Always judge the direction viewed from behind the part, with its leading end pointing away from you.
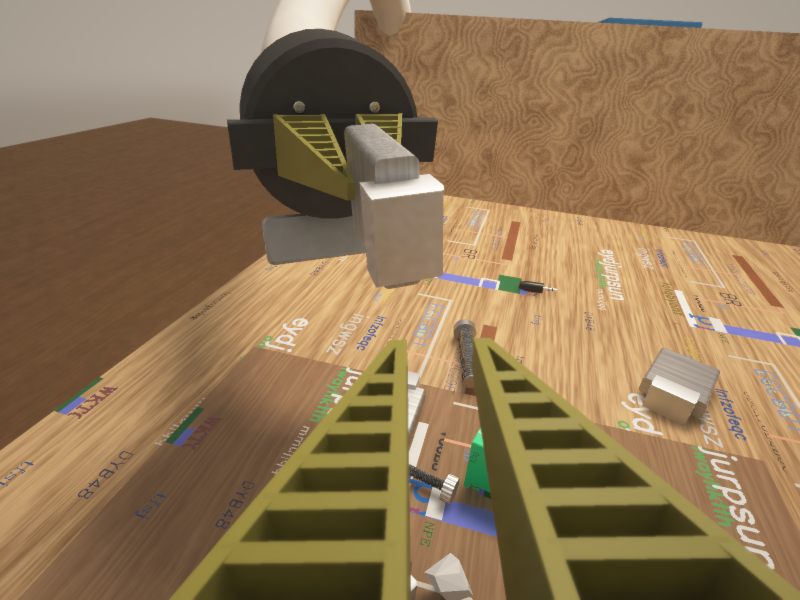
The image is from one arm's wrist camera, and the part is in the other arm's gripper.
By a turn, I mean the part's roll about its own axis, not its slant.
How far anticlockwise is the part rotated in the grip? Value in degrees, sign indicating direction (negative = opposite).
-5
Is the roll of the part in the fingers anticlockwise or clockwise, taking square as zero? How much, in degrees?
Clockwise, 5 degrees
